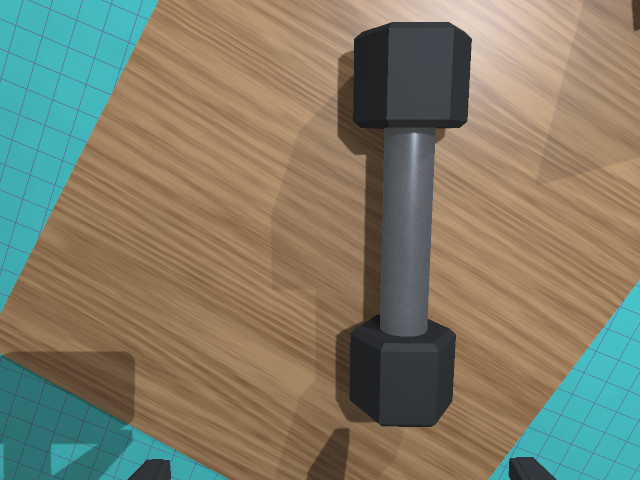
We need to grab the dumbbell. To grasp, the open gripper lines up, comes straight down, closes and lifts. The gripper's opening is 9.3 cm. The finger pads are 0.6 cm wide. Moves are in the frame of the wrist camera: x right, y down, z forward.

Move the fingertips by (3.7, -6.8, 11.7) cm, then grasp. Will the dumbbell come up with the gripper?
Yes.
